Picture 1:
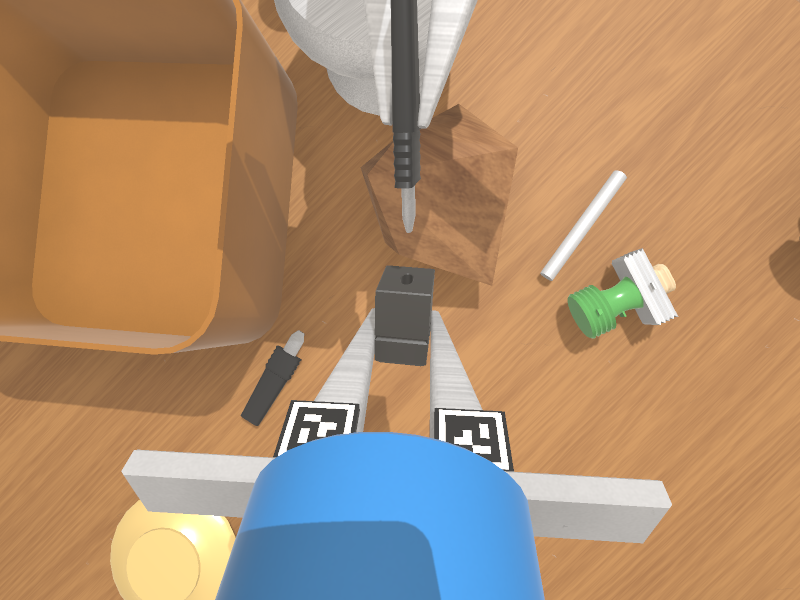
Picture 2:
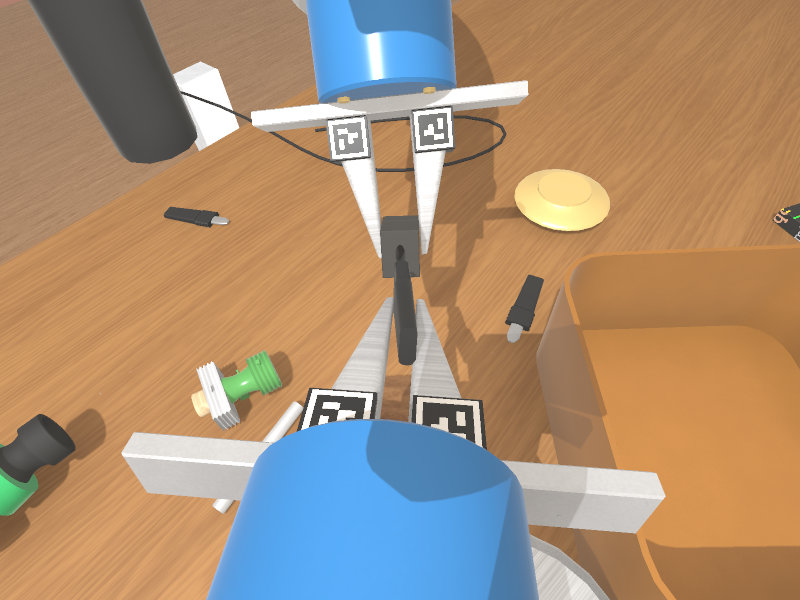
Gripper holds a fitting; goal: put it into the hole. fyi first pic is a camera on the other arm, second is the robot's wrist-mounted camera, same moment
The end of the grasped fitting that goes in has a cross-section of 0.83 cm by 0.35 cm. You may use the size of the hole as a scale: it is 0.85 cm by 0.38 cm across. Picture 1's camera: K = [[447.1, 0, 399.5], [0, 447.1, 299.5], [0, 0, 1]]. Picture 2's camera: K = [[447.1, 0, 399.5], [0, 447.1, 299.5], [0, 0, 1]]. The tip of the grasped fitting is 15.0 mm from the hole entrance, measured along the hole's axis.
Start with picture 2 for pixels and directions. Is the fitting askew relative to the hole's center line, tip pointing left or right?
left

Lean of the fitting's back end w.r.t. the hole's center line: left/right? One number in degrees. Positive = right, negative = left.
4

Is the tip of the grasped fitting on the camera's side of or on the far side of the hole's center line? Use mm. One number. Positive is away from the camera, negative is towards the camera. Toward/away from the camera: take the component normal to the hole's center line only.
0.0

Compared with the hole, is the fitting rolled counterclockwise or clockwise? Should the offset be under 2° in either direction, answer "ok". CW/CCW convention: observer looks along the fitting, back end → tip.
clockwise

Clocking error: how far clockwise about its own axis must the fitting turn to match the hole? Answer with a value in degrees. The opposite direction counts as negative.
-4
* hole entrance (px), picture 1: [407, 278]
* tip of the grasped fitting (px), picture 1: [409, 230]
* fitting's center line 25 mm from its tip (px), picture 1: [407, 140]
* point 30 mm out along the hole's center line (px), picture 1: [411, 178]
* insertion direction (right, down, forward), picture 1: [-0.04, 0.90, 0.43]
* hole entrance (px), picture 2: [400, 254]
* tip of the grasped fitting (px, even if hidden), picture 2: [399, 268]
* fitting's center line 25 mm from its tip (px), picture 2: [402, 295]
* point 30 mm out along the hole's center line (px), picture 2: [398, 283]
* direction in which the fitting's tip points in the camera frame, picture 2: [-0.04, -0.43, 0.90]
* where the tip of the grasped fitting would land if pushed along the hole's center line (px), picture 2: [400, 255]
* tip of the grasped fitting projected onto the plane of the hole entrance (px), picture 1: [406, 278]

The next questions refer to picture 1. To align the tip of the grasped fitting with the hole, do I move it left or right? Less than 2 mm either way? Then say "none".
none
